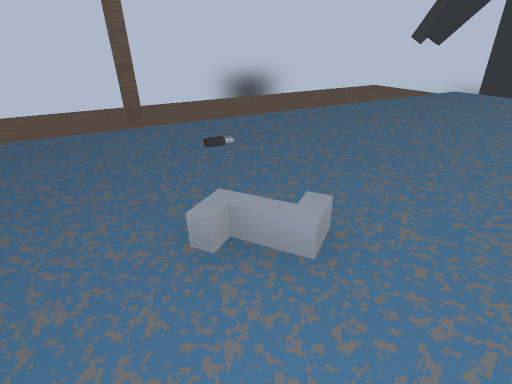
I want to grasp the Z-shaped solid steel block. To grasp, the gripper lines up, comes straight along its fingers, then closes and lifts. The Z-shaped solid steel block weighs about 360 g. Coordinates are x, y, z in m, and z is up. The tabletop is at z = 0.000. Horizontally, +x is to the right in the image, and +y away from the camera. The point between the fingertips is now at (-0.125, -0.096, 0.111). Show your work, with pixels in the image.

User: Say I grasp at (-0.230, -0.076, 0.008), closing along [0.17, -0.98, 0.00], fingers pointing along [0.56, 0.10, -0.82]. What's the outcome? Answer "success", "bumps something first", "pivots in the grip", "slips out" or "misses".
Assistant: Open fingertips: (196, 212) and (195, 263)
Their height above the table: 0.008 m
Way in: clear.
The fingers overlap it by 0.011 m from their tips.
They meet a corner or a slope.
That's too steep for friction to hold.
Answer: slips out
